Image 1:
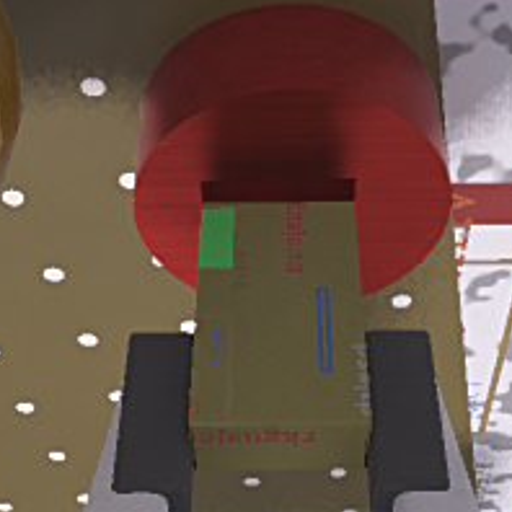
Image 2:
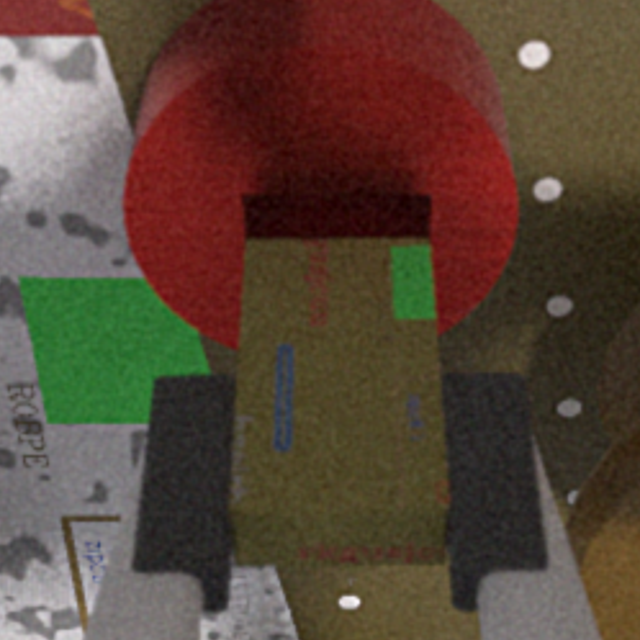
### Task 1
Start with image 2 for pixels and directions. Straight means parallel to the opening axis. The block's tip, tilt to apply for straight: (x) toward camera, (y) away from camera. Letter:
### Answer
y

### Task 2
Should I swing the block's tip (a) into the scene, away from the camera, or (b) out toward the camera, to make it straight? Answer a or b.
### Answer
a

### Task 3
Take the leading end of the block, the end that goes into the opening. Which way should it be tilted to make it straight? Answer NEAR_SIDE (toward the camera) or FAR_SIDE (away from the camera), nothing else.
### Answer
FAR_SIDE

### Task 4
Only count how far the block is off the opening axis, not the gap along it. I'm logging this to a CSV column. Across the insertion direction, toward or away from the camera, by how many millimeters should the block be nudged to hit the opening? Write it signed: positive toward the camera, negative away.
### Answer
1
